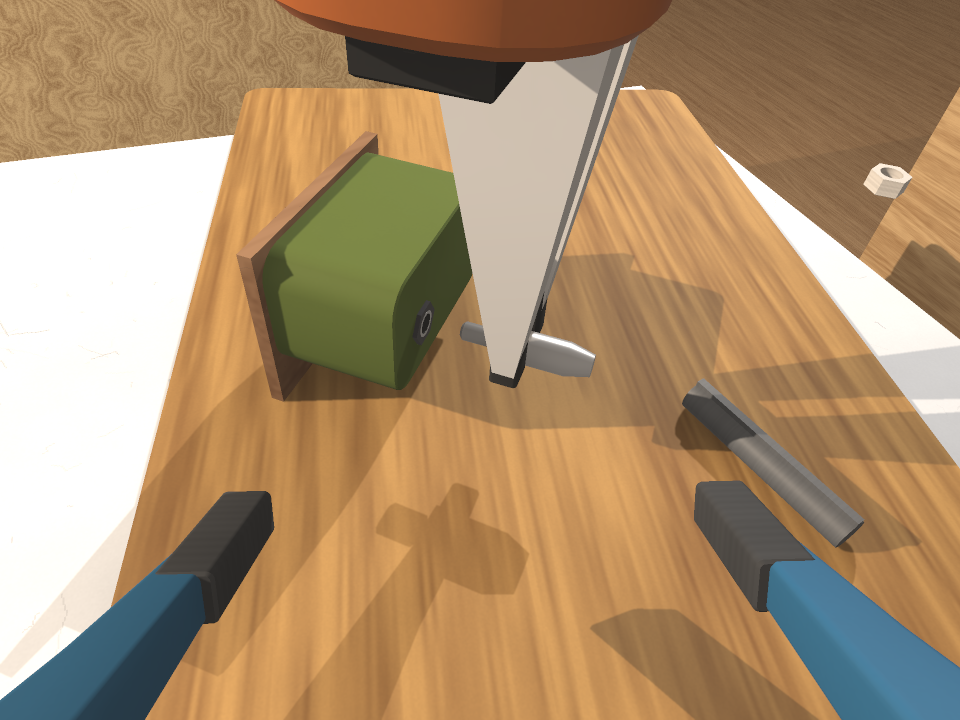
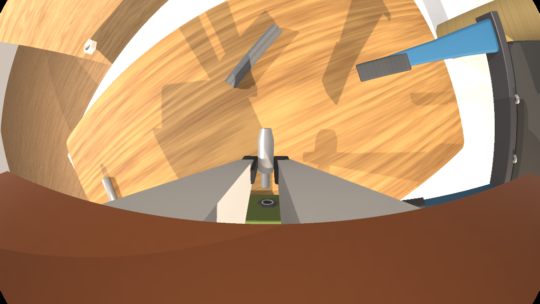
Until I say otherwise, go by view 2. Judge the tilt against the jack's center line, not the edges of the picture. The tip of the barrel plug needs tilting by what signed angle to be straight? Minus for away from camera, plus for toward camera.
+2°
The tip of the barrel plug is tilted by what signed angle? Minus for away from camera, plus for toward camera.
-2°
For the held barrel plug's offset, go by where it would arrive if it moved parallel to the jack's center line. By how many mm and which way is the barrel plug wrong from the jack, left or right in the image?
1.2 mm left
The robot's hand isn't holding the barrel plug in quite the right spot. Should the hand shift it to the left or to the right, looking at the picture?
It should shift it to the right.
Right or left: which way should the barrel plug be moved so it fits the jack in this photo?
right
